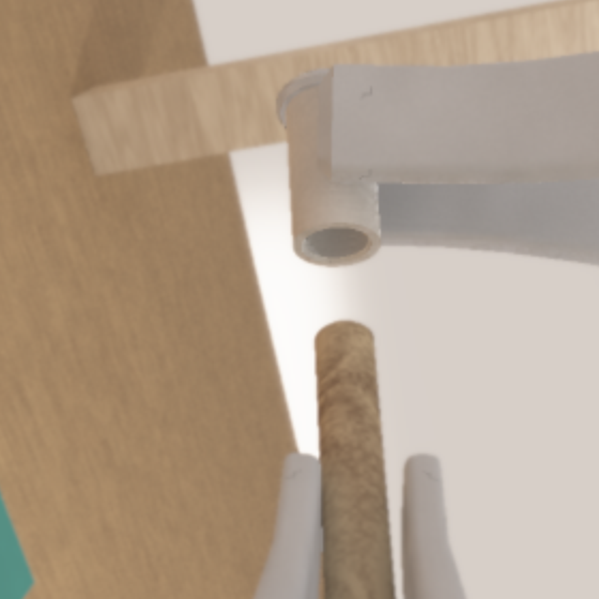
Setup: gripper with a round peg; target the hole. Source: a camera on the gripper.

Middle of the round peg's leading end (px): (343, 335)
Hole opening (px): (336, 245)
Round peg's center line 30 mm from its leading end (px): (355, 514)
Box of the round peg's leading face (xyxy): [320, 319, 366, 350]
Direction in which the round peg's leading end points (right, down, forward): [-0.06, -0.87, 0.49]
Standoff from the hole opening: 12 mm
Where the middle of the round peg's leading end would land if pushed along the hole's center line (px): (339, 259)
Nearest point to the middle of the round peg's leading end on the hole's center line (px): (341, 323)

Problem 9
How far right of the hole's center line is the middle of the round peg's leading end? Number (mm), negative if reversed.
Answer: 0

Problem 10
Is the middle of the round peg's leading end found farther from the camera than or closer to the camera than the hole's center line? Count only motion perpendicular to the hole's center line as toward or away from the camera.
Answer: Farther

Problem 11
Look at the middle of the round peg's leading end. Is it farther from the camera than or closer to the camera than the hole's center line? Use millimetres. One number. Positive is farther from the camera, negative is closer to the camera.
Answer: 4

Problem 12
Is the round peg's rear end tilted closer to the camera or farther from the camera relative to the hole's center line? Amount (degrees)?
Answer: Closer, 16.5 degrees

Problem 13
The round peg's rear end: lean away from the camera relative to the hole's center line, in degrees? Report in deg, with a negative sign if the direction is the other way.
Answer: -16.5
